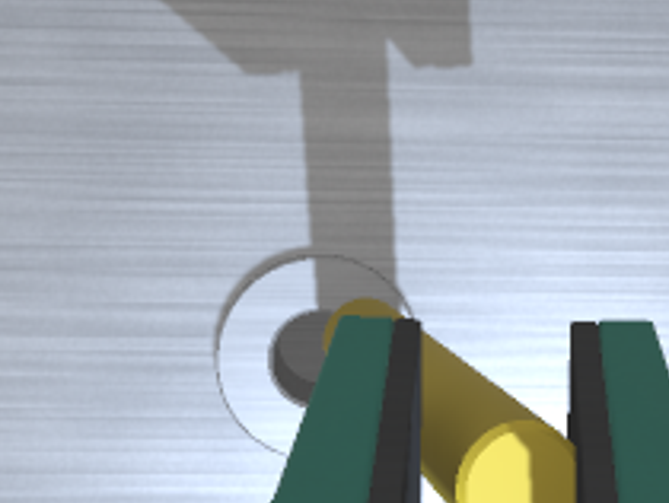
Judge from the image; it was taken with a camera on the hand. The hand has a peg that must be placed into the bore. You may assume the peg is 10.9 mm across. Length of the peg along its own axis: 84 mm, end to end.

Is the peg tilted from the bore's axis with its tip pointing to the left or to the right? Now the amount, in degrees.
9° left

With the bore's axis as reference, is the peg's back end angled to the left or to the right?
Right

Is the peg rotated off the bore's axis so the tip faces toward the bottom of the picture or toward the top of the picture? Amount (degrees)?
0°

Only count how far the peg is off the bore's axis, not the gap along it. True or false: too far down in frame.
False

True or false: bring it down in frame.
True
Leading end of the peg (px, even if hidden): [364, 339]
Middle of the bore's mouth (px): [318, 358]
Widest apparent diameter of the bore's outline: 94 px
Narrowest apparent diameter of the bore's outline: 93 px
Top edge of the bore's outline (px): [318, 312]
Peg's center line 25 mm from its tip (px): [397, 370]
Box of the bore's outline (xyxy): [271, 312, 365, 405]
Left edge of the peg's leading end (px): [327, 340]
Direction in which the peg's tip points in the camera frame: [-0.23, 0.02, 0.97]
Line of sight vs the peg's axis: 12°

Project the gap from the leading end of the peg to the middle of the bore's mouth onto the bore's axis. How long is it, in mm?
Hard to tell from nearly end-on: probably 0 to 15 mm. A side view would help.
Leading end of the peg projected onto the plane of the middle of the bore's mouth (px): [364, 335]
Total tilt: 9°
